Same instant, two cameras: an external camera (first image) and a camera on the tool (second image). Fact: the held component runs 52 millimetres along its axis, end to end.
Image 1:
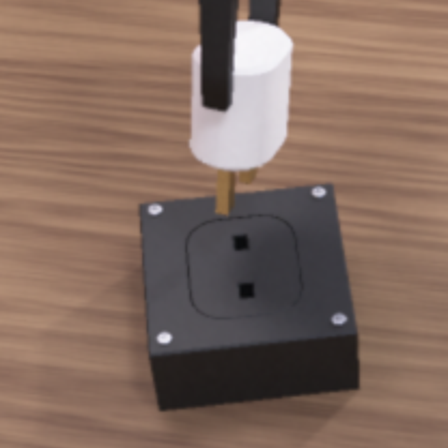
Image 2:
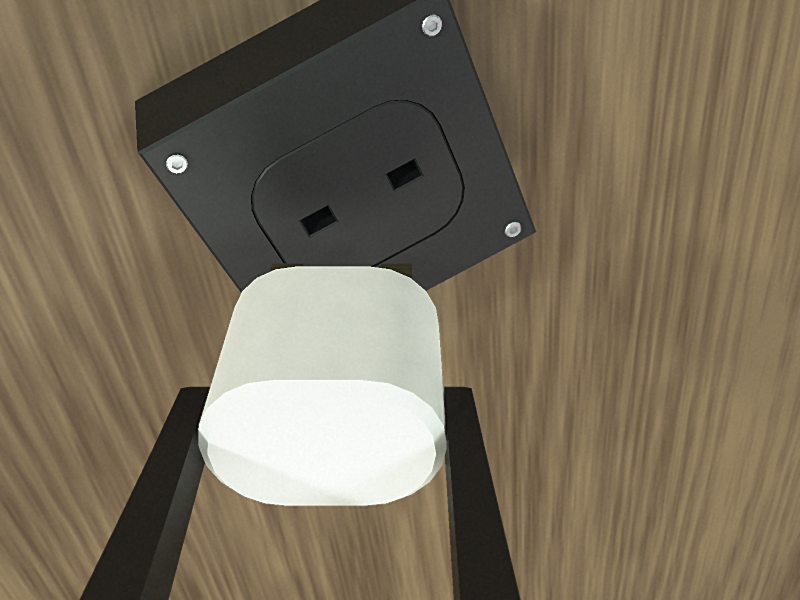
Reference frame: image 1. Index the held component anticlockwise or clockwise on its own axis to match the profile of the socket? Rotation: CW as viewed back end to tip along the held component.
anticlockwise
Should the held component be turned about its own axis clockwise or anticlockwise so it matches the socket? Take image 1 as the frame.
anticlockwise
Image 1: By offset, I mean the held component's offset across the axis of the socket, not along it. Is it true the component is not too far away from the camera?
No
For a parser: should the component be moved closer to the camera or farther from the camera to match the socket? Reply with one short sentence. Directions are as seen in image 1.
It should be moved closer to the camera.
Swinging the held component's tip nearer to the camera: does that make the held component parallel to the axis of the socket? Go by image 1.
no
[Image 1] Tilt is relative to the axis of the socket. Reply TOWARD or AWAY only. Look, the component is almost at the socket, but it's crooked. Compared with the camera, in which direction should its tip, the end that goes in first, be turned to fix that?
AWAY
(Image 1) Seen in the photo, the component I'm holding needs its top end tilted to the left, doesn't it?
Yes
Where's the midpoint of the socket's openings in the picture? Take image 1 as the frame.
(243, 265)
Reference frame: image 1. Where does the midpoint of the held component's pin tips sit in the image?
(236, 195)
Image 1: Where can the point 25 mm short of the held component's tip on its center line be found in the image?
(239, 124)
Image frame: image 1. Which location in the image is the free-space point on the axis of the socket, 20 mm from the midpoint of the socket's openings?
(238, 222)
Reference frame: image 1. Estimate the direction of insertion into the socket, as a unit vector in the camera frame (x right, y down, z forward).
[0.03, 0.60, 0.80]
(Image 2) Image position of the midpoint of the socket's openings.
(361, 198)
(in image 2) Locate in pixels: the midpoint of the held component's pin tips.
(342, 270)
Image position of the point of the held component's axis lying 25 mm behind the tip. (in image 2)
(334, 344)
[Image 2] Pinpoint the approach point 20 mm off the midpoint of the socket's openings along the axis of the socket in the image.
(385, 243)
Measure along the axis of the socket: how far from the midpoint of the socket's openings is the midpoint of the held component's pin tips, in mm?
22.1 mm
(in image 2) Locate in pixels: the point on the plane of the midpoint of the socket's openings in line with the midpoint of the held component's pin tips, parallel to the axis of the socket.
(320, 218)
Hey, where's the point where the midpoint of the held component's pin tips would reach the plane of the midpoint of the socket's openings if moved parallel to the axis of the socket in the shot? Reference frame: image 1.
(242, 243)
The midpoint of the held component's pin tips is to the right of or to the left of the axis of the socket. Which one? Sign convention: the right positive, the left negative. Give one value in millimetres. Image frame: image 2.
-10.3
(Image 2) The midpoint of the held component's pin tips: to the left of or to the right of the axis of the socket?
left
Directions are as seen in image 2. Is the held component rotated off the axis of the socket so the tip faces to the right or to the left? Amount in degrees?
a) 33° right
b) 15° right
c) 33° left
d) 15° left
b
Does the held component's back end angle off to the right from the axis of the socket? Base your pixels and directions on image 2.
no
